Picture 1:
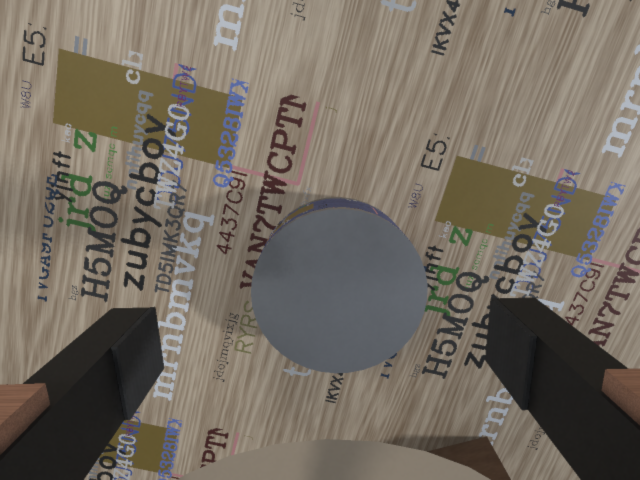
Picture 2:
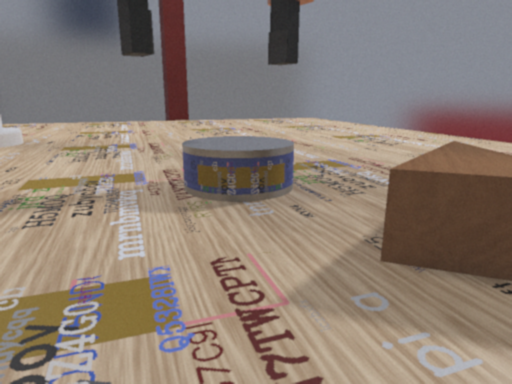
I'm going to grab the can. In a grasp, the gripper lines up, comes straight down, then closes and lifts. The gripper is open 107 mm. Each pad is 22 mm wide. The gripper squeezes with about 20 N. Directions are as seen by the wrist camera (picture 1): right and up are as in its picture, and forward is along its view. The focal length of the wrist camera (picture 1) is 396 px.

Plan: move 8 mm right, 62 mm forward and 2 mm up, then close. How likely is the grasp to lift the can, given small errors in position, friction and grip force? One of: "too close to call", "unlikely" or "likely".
too close to call

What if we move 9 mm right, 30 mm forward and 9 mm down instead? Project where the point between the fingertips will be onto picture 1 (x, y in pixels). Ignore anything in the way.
(344, 339)

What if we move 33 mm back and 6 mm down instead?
(324, 389)
